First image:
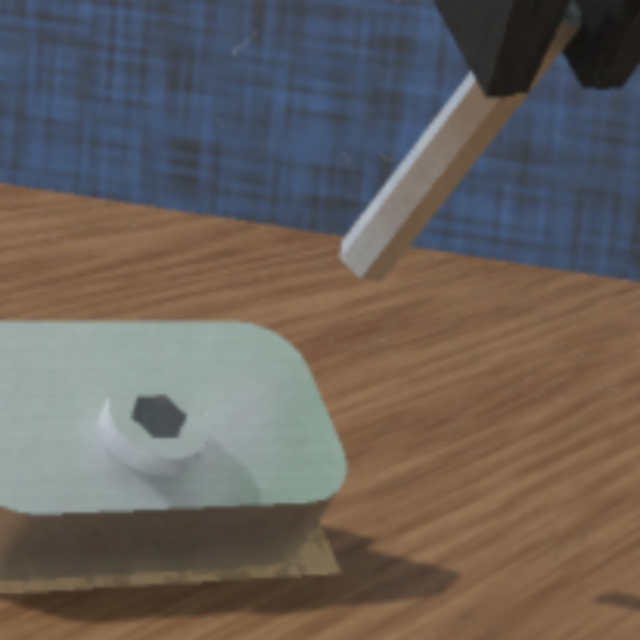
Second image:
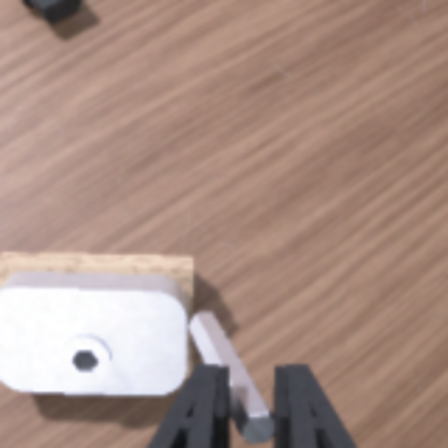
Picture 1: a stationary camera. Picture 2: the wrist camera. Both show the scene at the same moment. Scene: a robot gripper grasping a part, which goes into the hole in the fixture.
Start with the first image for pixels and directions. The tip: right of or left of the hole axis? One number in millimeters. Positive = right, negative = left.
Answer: 14.1
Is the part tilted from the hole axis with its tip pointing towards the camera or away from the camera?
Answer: Towards
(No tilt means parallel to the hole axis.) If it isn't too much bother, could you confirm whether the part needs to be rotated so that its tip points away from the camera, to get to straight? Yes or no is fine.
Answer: Yes
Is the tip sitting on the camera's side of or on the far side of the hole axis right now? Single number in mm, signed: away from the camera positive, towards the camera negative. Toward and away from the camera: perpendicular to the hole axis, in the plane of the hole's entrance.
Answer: 34.2
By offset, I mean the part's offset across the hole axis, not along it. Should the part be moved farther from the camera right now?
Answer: No
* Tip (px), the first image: (360, 263)
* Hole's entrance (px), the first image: (159, 416)
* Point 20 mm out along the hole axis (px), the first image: (210, 318)
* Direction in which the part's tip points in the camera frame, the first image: [-0.54, 0.59, 0.60]
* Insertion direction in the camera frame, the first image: [-0.41, 0.58, 0.70]
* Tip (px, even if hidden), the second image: (203, 324)
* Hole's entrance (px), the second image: (85, 361)
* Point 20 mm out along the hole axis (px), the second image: (74, 397)
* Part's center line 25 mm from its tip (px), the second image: (226, 368)
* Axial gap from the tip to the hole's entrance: 11.6 mm
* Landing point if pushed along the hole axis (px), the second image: (202, 306)
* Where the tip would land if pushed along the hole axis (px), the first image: (329, 318)
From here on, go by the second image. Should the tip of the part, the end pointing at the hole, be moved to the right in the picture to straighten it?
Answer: Yes
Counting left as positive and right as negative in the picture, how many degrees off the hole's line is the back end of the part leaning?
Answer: -9.3°
